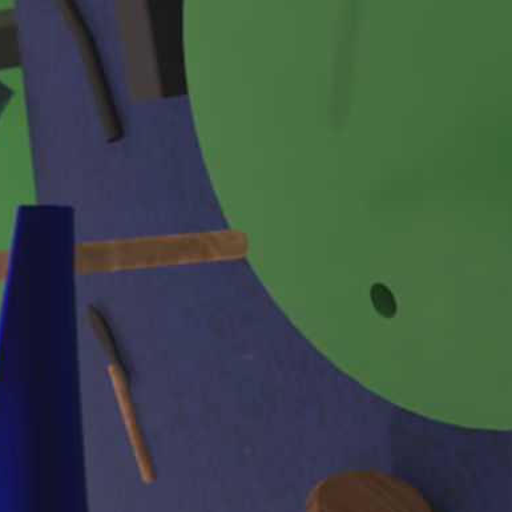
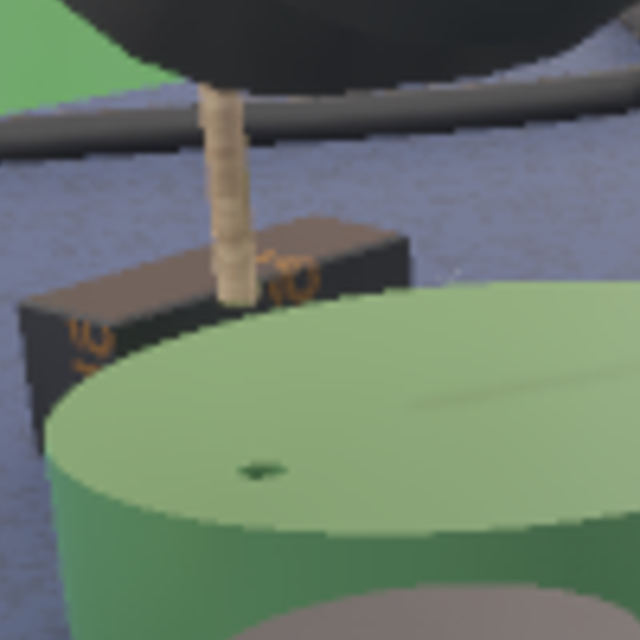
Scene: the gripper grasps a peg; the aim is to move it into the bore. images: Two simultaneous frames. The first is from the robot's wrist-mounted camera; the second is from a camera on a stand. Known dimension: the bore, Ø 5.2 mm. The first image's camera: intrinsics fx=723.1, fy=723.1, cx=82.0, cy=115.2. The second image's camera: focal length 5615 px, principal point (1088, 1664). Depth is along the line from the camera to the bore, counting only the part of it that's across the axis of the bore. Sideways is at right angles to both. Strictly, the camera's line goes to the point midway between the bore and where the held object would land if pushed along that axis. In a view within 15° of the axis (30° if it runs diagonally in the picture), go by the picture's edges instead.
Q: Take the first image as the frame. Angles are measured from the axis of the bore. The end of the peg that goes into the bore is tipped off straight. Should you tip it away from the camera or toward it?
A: away
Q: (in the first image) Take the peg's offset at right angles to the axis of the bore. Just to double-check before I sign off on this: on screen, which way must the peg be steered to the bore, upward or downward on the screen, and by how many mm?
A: Downward, 13 mm
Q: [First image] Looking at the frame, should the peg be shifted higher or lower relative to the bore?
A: Lower
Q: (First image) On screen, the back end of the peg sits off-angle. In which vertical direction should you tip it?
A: Down
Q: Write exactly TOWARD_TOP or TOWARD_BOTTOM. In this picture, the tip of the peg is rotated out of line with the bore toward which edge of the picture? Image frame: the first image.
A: TOWARD_BOTTOM
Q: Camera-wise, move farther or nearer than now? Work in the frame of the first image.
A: Nearer
